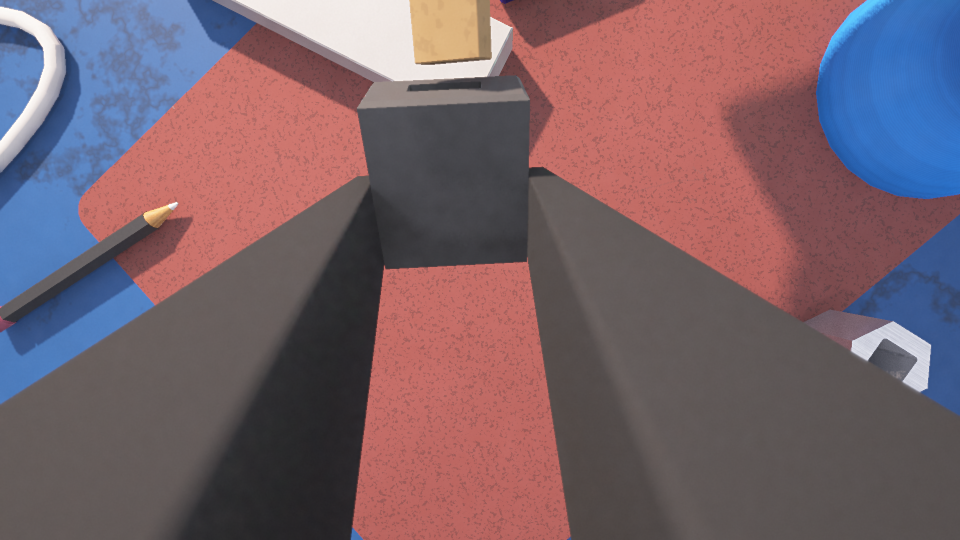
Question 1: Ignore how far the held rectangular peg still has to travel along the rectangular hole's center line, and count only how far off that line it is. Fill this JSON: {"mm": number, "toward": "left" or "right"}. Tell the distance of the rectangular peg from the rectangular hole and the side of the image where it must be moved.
{"mm": 1.9, "toward": "left"}

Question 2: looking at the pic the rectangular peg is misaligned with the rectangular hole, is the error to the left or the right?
to the right

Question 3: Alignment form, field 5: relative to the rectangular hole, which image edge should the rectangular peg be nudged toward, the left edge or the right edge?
Left edge

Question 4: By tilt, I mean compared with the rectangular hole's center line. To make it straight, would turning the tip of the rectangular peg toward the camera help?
No
